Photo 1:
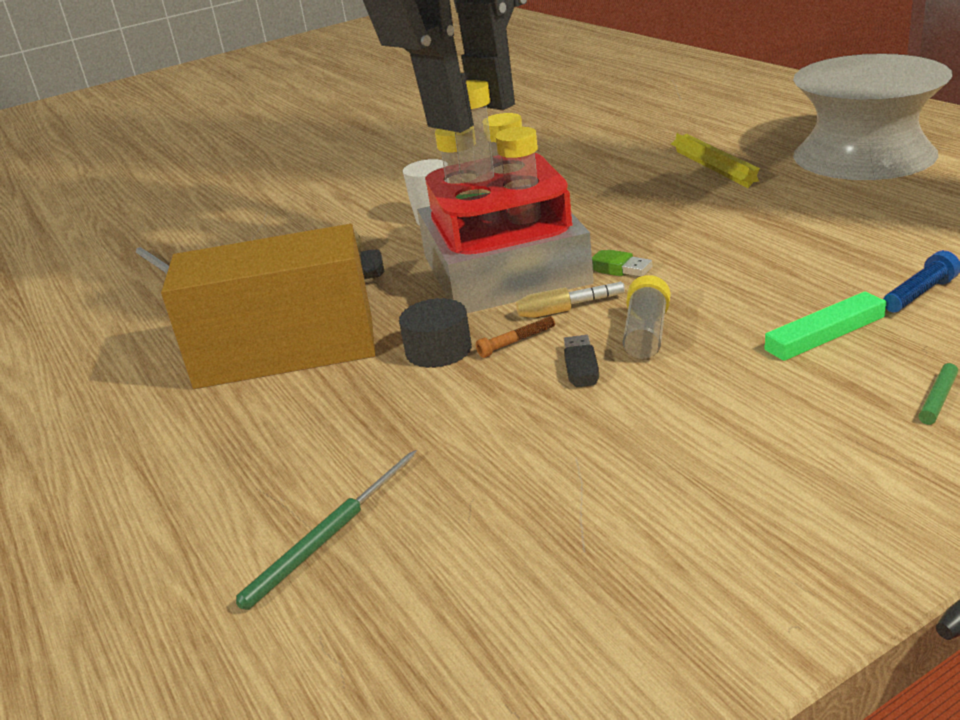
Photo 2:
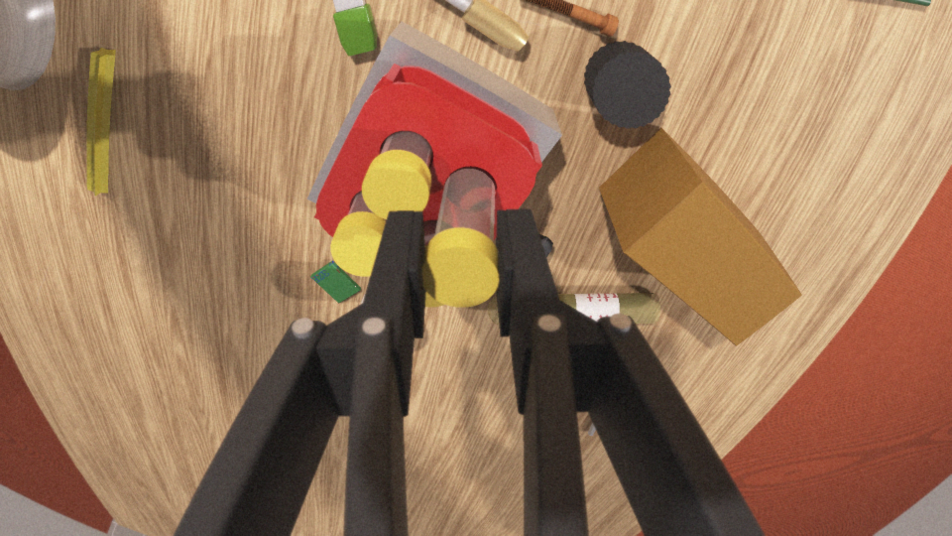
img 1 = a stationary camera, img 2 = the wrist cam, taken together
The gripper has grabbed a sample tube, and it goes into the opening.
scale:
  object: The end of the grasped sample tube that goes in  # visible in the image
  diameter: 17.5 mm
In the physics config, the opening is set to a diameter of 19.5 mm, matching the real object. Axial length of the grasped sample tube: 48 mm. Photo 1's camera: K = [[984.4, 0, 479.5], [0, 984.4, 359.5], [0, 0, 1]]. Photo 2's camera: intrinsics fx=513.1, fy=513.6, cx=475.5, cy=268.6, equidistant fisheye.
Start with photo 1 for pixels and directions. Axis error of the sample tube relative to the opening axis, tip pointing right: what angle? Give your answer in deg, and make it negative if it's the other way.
-1
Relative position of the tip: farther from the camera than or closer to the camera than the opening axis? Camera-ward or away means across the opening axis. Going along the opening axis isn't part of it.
closer
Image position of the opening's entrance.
(472, 193)
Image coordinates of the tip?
(477, 178)
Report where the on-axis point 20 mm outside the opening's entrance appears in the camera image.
(467, 156)
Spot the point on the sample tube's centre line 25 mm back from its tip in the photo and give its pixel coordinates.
(472, 131)
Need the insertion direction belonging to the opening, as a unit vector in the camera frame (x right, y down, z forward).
[0.13, 0.84, 0.52]
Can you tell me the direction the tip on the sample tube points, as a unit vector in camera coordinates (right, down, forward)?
[0.11, 0.87, 0.49]
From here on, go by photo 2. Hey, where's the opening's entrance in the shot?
(470, 189)
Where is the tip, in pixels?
(469, 189)
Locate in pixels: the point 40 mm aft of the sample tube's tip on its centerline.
(461, 260)
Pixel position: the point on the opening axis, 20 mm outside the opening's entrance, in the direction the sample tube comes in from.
(469, 219)
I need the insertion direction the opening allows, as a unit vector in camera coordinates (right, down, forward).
[0.01, -0.61, 0.79]
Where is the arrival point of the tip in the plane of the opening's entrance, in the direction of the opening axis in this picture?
(470, 177)
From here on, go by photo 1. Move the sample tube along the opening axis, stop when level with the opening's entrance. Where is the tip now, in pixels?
(479, 194)
